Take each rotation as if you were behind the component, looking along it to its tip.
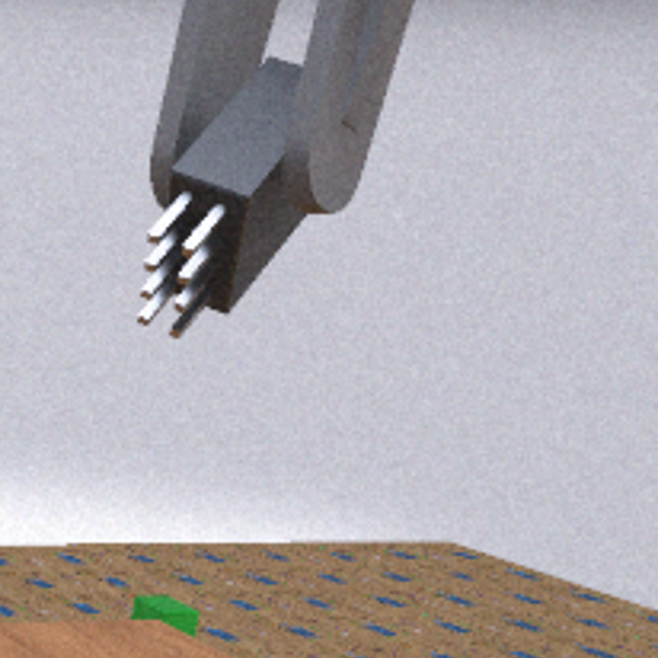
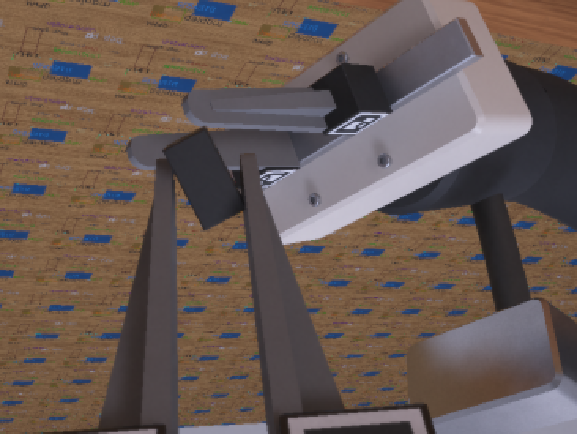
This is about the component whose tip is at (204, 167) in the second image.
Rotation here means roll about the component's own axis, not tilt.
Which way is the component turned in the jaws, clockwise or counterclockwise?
Counterclockwise
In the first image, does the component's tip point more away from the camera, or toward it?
Toward
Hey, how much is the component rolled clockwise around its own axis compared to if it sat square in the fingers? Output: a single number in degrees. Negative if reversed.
-24.0
